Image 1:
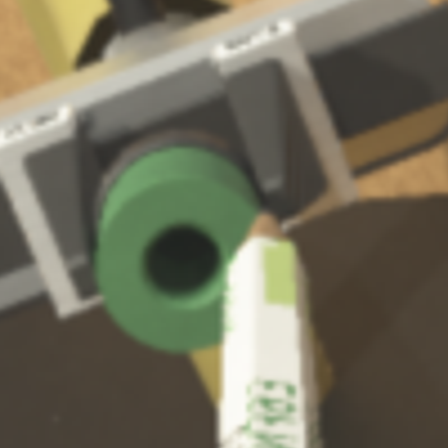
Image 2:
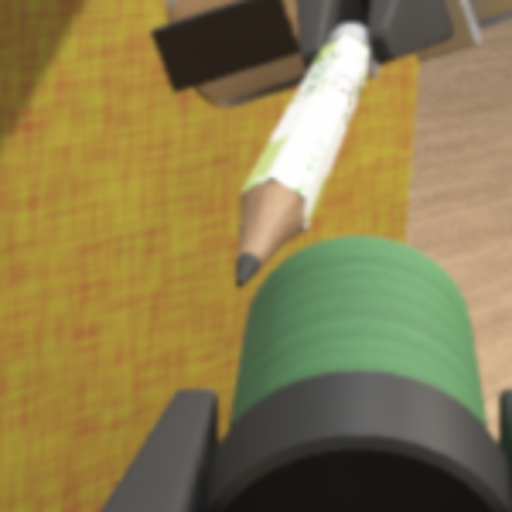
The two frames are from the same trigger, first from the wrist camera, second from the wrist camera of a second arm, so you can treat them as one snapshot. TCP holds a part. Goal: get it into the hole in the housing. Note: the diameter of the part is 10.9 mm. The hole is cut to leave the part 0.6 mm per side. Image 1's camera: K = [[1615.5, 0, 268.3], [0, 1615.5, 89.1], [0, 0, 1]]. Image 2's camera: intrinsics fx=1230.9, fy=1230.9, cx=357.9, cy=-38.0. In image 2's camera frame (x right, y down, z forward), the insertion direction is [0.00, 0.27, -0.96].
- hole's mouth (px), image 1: (185, 265)
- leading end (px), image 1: (265, 210)
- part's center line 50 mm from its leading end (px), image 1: (268, 348)
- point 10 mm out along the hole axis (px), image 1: (186, 281)
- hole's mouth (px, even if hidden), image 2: (358, 338)
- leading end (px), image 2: (238, 284)
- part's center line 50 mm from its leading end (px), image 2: (300, 155)
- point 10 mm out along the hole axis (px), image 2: (358, 294)
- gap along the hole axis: 4.9 mm
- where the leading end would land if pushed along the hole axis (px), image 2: (235, 305)
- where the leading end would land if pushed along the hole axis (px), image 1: (263, 204)
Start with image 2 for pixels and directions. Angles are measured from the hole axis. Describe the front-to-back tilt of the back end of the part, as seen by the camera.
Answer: Leaning away from the camera
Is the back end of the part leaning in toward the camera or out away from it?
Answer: away
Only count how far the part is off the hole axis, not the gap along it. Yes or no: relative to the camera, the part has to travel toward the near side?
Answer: No
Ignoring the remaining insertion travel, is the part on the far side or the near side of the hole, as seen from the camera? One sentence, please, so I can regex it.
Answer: It is on the near side.
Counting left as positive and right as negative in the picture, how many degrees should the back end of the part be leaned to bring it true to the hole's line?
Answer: 7°
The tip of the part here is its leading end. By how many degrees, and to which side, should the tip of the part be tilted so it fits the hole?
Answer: 7° to the right
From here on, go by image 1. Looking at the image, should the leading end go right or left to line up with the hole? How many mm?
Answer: left, 12.3 mm
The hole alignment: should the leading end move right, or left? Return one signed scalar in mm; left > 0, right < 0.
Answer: 12.3
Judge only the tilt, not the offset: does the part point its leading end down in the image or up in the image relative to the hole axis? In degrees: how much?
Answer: up, 8 degrees
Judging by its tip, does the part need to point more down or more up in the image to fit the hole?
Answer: down
